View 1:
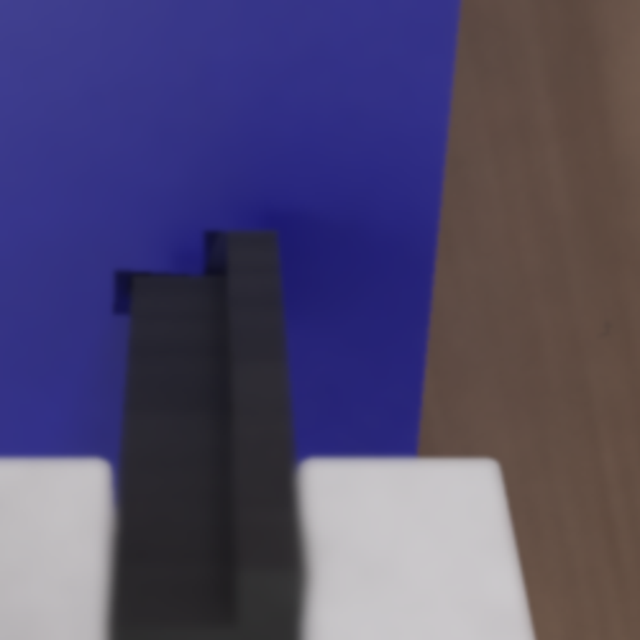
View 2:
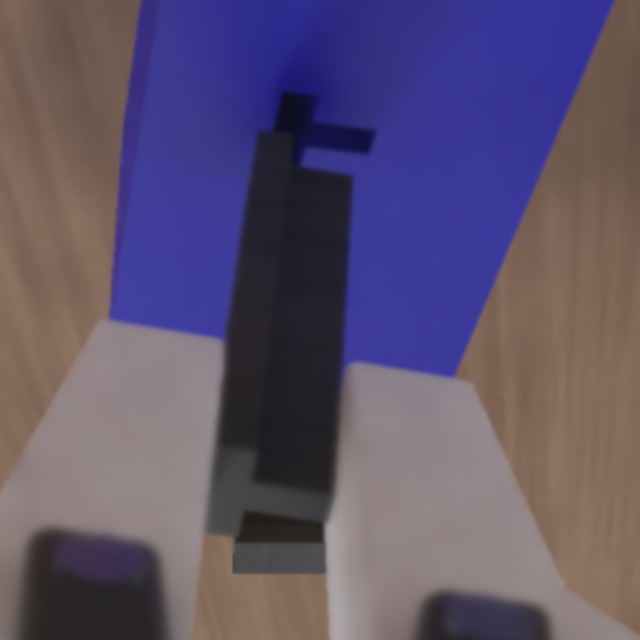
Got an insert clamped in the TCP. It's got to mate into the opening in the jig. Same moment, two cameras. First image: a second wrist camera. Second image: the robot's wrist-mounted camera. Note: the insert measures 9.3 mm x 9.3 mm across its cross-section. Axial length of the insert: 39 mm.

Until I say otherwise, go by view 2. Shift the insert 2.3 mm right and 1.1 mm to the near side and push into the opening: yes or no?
No. Tilt the insert's tail end 5 deg right and 8 deg to the far side, pivoting on its tip. Then make that move, and guide it straight in.
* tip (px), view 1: (204, 297)
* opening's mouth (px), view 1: (182, 296)
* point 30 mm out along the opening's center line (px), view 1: (111, 477)
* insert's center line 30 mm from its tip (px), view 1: (204, 547)
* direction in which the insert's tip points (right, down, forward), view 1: [0.00, -0.57, 0.82]
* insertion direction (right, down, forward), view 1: [0.12, -0.47, 0.88]
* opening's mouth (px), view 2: (323, 136)
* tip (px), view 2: (300, 179)
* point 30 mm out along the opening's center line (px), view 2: (340, 388)
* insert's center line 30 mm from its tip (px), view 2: (276, 409)
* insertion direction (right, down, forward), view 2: [-0.03, -0.73, 0.69]
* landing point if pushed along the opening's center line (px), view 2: (299, 146)
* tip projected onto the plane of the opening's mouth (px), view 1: (212, 275)
